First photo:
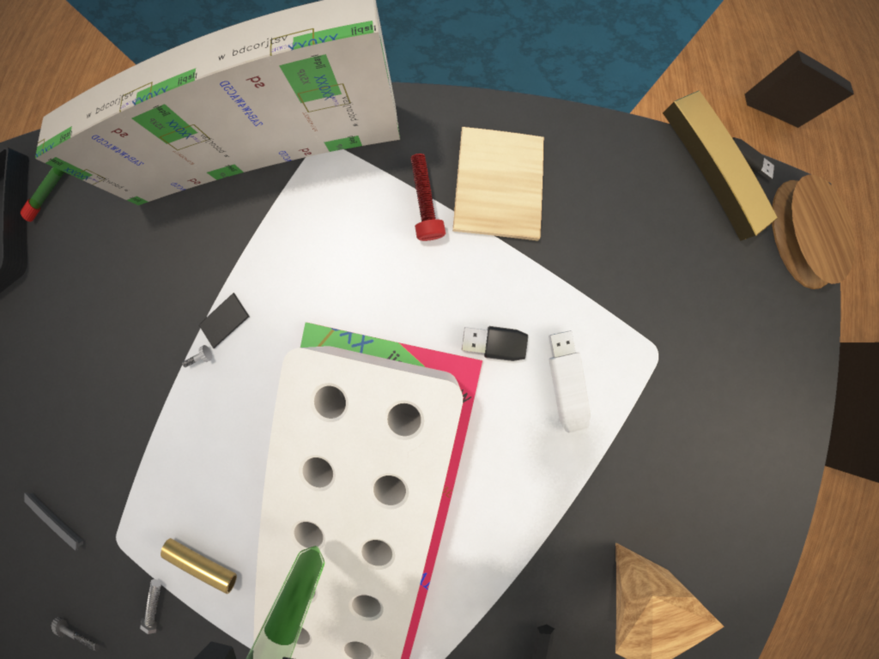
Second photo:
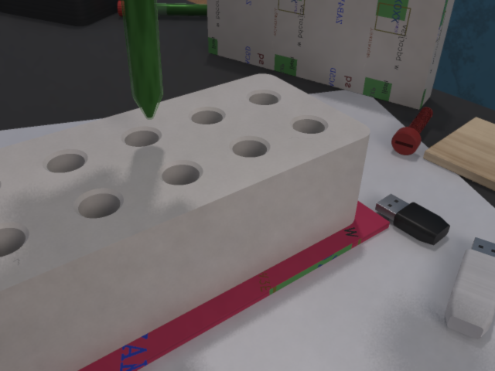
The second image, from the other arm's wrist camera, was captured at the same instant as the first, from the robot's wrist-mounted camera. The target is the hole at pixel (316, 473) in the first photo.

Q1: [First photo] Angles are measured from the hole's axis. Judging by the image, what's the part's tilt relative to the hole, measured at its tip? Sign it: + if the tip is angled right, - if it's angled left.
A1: -4°

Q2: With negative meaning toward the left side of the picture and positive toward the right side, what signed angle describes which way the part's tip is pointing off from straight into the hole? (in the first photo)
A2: -4°

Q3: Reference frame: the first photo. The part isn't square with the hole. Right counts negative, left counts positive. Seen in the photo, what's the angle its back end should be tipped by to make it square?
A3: 4°

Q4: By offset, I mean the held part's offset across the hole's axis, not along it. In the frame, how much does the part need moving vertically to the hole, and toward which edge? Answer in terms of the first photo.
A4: 30.8 mm, toward the top edge
